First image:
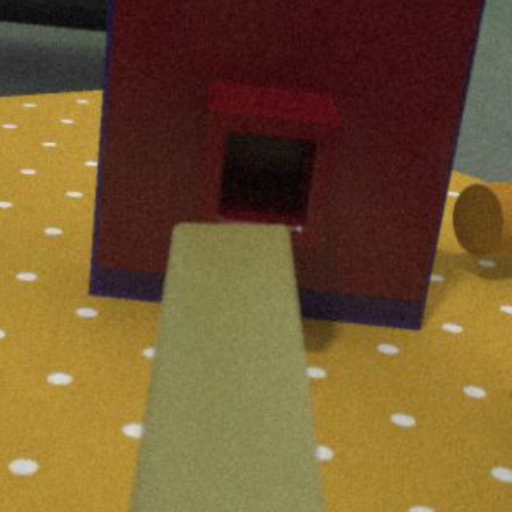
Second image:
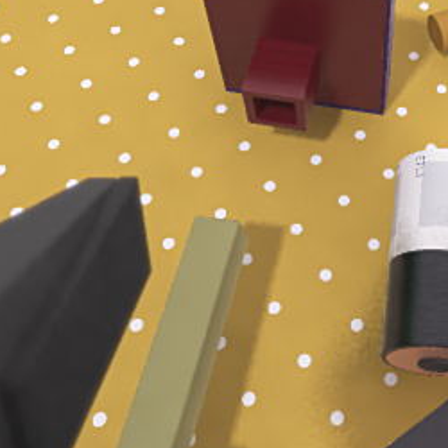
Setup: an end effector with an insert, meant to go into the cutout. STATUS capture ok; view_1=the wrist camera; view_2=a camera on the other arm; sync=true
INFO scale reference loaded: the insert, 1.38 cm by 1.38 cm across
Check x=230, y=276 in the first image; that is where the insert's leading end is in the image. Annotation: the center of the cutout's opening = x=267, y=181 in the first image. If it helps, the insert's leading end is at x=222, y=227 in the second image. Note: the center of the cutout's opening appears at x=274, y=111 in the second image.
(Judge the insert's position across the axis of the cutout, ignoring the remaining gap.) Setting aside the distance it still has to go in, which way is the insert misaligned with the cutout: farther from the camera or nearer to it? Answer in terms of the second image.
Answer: Farther
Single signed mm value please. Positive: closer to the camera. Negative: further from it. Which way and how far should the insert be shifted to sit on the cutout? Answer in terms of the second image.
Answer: 1.9
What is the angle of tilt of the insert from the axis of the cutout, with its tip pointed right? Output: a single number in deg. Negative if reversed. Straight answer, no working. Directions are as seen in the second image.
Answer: 0
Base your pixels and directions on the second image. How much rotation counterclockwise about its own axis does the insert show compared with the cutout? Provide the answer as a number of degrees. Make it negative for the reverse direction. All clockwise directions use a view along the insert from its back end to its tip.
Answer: +6
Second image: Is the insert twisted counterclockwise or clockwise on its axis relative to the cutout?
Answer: counterclockwise
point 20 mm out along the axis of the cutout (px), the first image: x=270, y=221
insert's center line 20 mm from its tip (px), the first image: x=229, y=345
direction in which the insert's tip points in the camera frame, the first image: [0.00, -0.40, 0.92]
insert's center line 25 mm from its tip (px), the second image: x=196, y=312
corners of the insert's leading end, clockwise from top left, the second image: x=196, y=215, x=238, y=220, x=248, y=238, x=207, y=233
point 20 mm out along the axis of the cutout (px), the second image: x=258, y=165
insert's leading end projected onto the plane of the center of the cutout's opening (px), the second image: x=259, y=110
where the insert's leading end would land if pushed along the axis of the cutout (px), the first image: x=232, y=181
